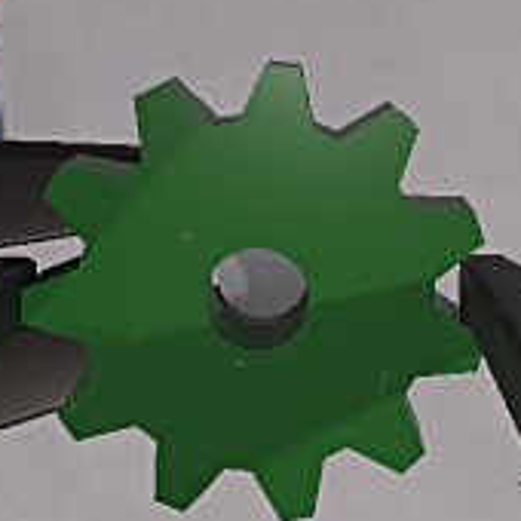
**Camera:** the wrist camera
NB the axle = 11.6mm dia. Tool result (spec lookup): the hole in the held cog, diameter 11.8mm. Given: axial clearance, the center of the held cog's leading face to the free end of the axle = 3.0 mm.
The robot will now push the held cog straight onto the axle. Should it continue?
Yes. It's lined up and straight, so guide it straight on.

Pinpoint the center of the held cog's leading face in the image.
[261, 277]

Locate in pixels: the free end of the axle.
[262, 272]

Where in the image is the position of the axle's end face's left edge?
[216, 272]

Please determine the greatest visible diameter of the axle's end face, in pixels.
93 px

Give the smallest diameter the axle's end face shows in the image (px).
90 px

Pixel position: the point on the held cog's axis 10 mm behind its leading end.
[257, 298]

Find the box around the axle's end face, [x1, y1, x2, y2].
[216, 226, 308, 316]

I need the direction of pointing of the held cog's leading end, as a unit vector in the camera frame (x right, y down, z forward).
[-0.02, -0.12, 0.99]

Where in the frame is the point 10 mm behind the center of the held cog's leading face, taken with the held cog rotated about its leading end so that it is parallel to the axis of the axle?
[257, 298]

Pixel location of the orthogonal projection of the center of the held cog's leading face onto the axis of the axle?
[261, 277]

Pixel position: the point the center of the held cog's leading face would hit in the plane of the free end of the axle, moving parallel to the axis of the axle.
[262, 272]
